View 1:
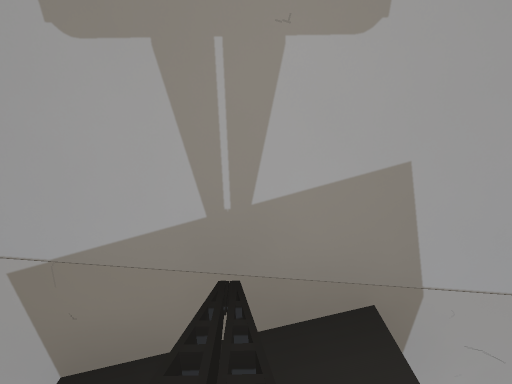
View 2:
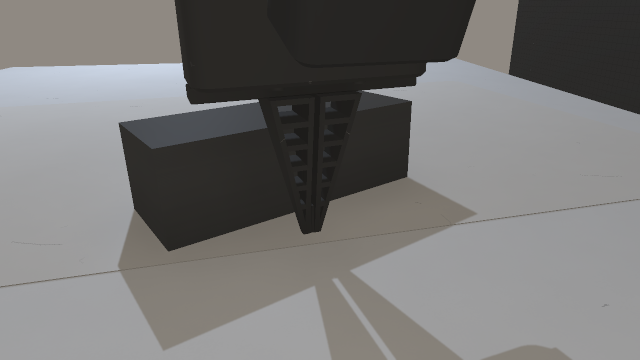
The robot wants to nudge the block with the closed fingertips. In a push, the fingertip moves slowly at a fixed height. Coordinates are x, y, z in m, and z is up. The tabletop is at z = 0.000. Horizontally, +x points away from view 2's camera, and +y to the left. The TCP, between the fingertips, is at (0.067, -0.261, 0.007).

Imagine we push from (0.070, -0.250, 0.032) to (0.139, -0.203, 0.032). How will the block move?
It slides, and turns clockwise by about 35° (seen from above).
